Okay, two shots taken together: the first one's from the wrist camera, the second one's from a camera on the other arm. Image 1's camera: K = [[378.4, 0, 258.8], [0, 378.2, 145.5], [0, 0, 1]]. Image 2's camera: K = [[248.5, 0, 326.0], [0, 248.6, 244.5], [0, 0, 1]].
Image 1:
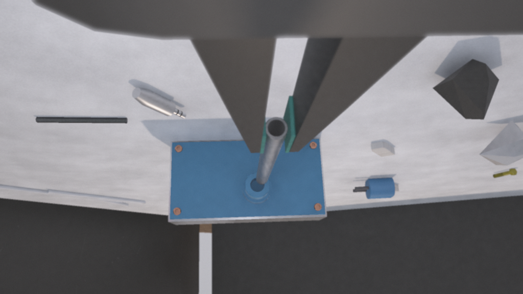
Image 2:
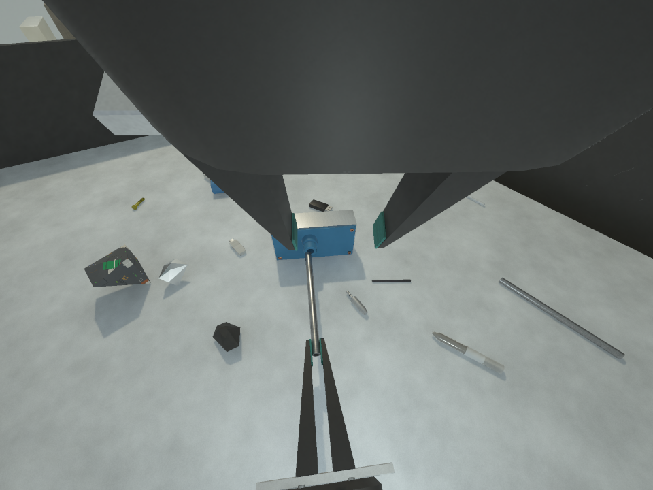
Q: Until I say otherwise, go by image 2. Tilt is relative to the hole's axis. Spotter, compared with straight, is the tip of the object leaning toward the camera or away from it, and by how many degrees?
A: Away from the camera, 3°

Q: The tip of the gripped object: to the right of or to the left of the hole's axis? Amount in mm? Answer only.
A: 3 mm left

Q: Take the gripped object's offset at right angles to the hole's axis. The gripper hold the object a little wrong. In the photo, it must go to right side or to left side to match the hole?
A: Right side

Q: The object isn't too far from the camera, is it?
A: Yes, it is.

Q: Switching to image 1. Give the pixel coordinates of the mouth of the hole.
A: [257, 184]

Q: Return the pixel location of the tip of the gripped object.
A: [261, 178]

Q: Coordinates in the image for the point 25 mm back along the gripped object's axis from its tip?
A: [263, 173]

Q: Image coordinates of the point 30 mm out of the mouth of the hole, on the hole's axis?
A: [258, 176]

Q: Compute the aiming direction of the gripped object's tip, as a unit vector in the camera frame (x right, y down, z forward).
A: [-0.03, 0.22, 0.98]

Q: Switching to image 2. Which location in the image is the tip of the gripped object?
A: [308, 253]

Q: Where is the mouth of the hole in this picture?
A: [310, 251]

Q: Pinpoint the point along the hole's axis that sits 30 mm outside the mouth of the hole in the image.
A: [312, 269]

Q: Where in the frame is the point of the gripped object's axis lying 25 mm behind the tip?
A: [309, 267]

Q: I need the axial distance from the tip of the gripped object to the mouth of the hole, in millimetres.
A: 0

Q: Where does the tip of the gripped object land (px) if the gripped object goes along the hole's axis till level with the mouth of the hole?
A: [308, 253]

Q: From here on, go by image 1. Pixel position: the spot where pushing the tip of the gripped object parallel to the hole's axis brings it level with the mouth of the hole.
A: [261, 178]
